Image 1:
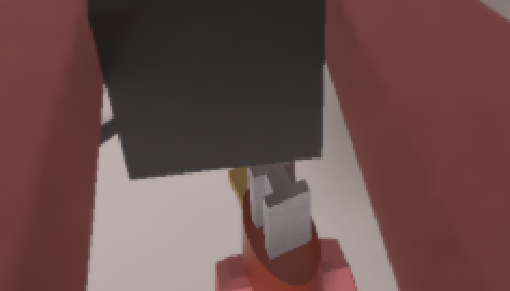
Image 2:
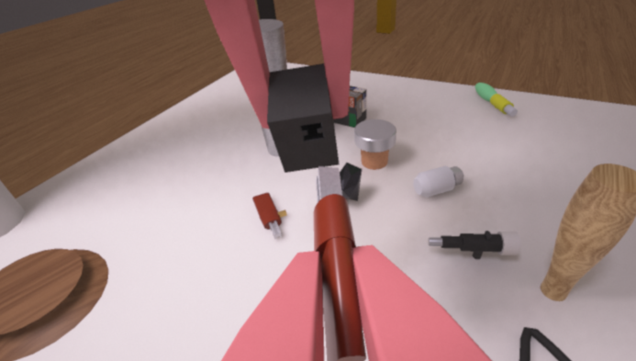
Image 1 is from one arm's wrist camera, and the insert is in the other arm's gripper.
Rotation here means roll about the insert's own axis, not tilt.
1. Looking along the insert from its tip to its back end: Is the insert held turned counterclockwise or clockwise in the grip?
counterclockwise
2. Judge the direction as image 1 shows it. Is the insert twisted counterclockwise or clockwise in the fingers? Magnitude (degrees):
counterclockwise, 13.2 degrees
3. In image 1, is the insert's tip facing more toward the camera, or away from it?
toward
